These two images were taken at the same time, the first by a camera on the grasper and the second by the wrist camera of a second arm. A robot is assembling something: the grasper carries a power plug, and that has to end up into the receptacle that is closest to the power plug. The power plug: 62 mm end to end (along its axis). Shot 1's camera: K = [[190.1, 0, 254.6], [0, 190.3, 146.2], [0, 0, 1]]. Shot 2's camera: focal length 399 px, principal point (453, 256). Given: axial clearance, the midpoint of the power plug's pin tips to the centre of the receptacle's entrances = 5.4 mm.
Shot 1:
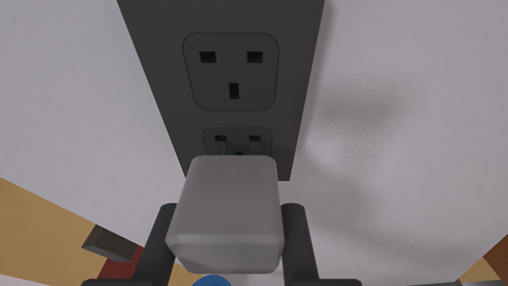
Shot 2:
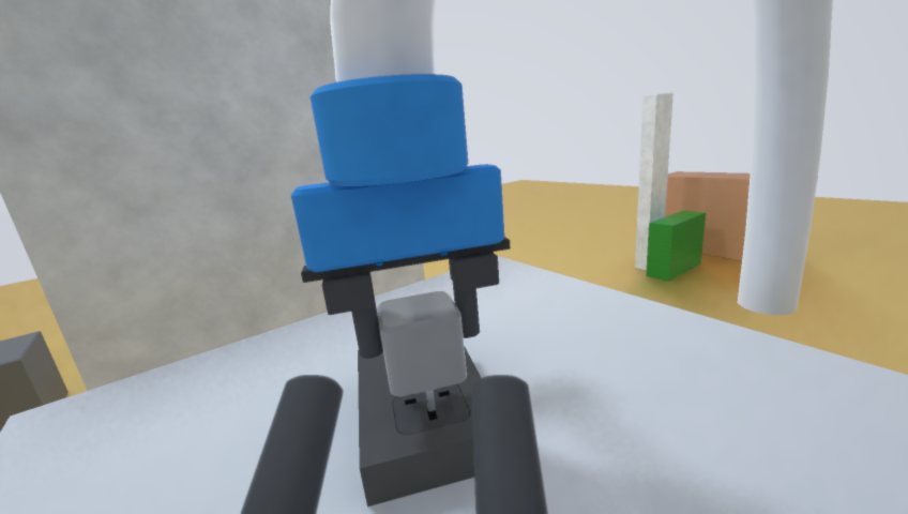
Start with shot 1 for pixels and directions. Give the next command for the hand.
It's lined up and straight, so guide it straight in.
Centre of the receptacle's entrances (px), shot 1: (238, 149)
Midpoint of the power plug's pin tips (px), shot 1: (238, 154)
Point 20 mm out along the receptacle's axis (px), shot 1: (236, 171)
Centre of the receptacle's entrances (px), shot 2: (430, 406)
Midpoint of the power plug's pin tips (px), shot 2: (429, 399)
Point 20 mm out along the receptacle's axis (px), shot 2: (426, 379)
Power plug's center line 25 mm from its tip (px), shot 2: (424, 364)
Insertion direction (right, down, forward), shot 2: [0.09, 0.95, 0.30]
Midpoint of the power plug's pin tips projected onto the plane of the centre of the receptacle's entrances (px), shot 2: (430, 406)
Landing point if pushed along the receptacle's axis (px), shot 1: (238, 149)
